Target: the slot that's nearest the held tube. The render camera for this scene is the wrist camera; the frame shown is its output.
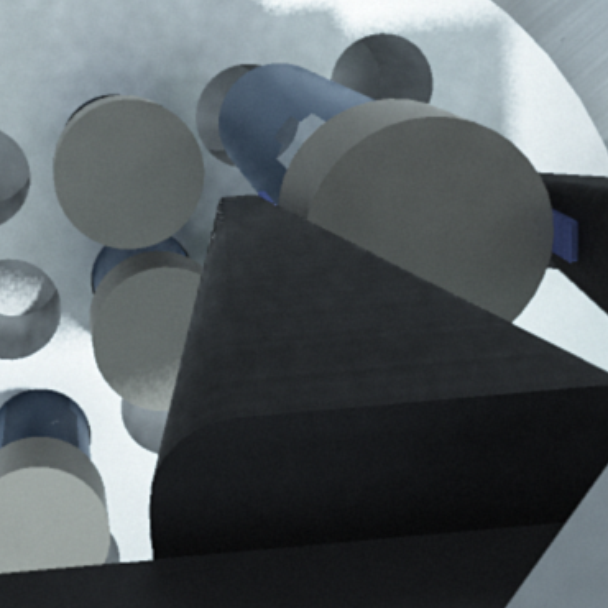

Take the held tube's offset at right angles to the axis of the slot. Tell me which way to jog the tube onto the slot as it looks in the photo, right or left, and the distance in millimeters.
Right, 2 millimeters
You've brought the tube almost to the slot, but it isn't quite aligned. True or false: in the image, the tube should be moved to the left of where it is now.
False
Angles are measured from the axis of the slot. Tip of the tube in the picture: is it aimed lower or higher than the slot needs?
higher
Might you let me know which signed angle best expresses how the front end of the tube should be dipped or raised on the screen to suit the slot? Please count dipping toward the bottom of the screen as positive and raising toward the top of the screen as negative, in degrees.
+4°
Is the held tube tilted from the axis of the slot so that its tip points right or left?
right
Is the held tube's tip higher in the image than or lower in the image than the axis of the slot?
higher
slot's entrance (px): [247, 116]
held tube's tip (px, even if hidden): [276, 121]
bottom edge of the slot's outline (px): [246, 168]
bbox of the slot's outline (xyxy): [195, 63, 299, 168]
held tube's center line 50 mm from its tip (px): [346, 176]
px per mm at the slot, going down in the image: 4.4
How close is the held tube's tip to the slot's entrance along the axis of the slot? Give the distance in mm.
Hard to tell when looking along the axis: probably 33 to 57 mm. A look from the side would settle it.
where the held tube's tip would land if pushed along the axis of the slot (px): [241, 108]
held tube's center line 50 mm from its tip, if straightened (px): [356, 150]
